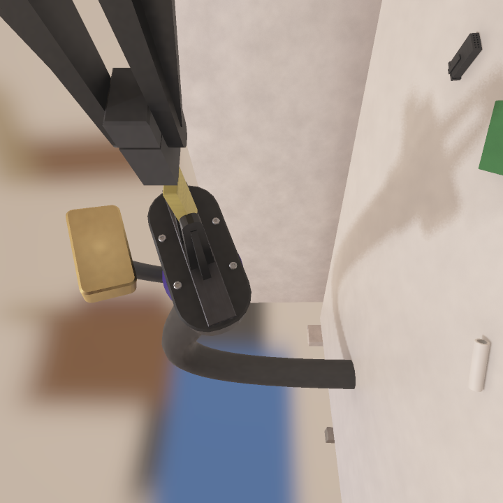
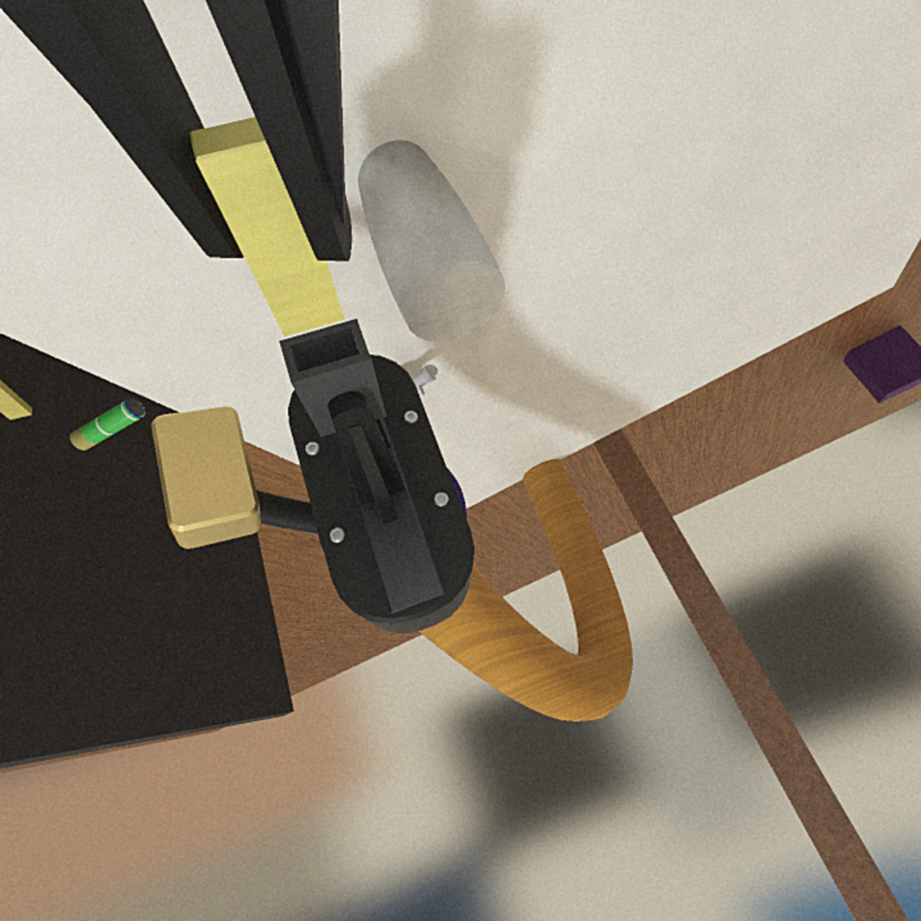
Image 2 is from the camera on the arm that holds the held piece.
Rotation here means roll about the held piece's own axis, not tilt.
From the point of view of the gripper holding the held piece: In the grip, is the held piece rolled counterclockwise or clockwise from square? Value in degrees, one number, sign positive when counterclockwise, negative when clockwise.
+21
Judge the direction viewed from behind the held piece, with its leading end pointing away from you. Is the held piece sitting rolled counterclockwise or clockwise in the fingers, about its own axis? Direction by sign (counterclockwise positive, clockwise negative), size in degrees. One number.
+21
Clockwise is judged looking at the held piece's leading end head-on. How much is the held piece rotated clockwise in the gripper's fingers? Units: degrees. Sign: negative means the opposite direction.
+21
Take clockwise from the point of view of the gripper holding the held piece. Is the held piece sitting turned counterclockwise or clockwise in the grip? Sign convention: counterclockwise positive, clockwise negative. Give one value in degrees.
+21
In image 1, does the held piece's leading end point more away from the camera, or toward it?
toward
